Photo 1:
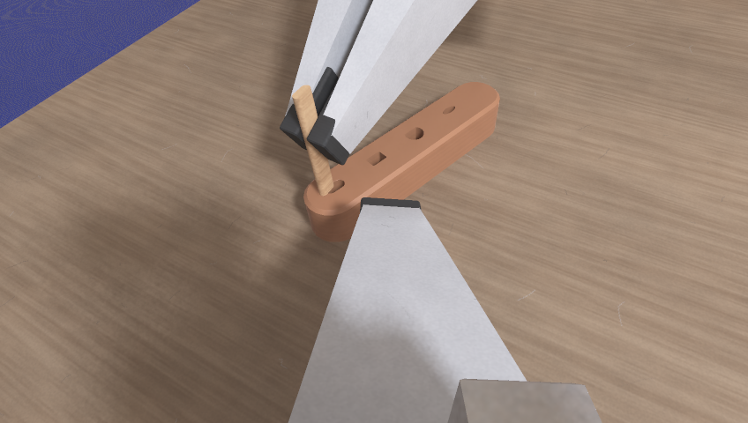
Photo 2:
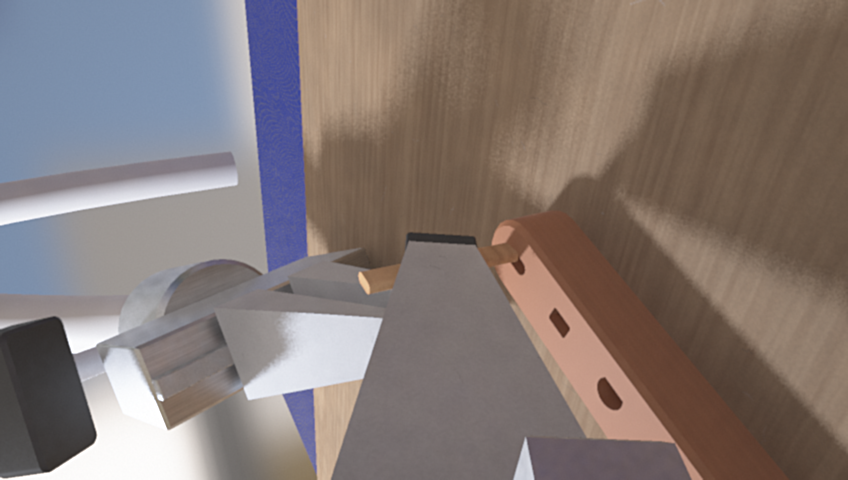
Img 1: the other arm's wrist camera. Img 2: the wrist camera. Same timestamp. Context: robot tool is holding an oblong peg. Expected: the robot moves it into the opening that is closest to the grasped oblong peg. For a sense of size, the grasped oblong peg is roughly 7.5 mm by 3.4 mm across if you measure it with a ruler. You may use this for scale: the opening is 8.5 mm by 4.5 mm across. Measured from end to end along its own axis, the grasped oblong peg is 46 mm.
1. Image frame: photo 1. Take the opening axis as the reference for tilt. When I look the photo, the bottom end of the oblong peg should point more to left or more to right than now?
left

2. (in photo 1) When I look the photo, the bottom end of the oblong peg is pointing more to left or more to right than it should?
right

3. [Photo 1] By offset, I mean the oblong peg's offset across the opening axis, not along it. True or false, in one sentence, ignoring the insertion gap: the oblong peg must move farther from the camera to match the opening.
True, it must move farther from the camera.

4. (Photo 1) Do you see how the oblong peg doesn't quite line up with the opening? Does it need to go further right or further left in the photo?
It needs to go further right.

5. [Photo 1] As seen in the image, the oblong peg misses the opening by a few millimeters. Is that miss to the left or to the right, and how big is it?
To the left, 3.4 mm

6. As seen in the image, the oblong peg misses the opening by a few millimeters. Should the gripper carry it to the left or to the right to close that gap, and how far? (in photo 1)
To the right, 3.4 mm

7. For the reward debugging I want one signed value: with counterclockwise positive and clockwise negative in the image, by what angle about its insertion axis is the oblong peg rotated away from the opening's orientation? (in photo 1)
16°

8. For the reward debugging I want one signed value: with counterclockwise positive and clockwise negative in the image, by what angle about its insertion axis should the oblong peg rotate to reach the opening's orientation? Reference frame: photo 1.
-16°
